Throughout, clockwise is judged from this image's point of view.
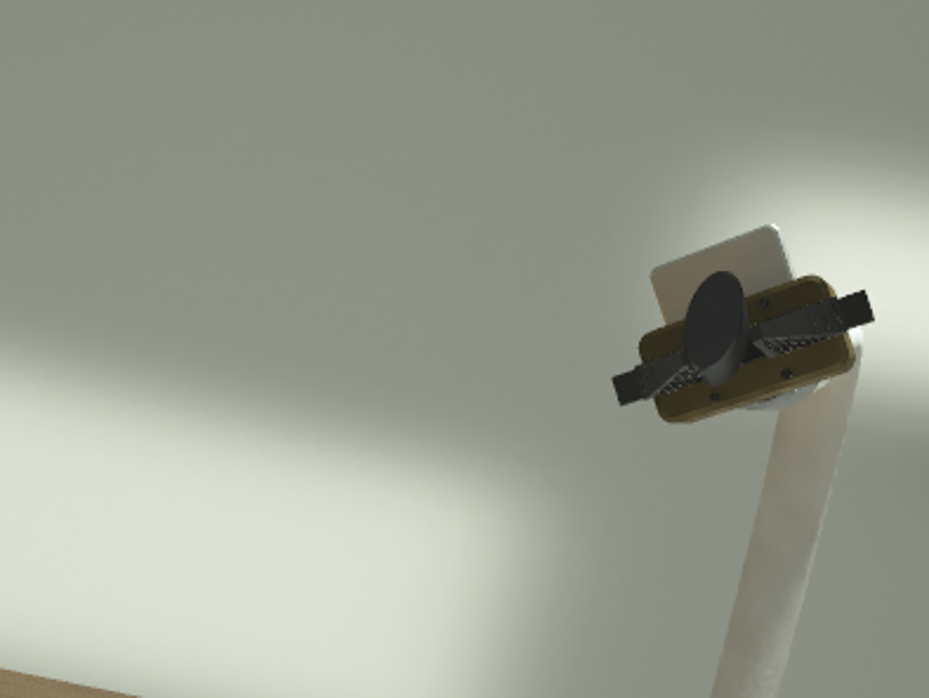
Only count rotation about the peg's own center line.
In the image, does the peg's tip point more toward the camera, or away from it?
Toward
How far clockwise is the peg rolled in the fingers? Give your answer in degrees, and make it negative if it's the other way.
30
